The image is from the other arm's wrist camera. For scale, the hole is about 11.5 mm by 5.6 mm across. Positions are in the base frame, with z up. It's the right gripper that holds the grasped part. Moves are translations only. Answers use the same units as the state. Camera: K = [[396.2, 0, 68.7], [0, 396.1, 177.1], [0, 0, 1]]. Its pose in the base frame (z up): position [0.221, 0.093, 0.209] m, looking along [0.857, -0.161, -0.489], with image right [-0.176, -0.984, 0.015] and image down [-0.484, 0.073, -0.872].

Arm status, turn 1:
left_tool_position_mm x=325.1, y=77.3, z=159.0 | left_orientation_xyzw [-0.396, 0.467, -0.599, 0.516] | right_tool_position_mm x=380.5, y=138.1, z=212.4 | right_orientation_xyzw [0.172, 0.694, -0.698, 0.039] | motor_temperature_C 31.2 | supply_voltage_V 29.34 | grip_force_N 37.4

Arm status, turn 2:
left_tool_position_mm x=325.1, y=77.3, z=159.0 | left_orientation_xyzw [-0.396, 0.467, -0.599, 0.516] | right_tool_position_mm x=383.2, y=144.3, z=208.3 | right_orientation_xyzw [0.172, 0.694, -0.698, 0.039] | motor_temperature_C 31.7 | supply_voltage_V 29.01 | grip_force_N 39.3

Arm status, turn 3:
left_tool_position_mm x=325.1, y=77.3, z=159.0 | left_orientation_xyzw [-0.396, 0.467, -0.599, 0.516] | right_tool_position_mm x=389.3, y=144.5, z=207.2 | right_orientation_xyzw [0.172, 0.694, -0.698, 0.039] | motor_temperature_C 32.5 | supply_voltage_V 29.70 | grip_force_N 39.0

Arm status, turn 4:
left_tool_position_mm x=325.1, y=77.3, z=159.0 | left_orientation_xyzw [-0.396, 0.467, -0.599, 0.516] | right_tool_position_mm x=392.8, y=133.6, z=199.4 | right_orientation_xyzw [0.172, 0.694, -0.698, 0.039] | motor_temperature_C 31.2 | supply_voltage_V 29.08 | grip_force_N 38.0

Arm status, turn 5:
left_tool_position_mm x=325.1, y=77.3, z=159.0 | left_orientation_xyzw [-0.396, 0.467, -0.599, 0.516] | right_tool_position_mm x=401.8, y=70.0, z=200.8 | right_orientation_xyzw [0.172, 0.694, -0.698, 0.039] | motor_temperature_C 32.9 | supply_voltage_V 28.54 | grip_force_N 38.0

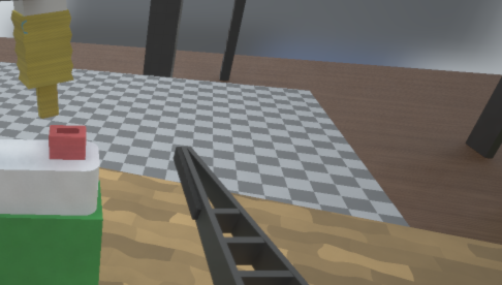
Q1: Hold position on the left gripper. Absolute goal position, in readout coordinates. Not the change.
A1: x=325.1, y=77.3, z=159.0
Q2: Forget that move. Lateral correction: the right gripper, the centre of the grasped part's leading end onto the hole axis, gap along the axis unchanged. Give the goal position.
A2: x=391.9, y=62.1, z=199.9
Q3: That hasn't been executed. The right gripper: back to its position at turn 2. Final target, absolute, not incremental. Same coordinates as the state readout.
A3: x=383.2, y=144.3, z=208.3
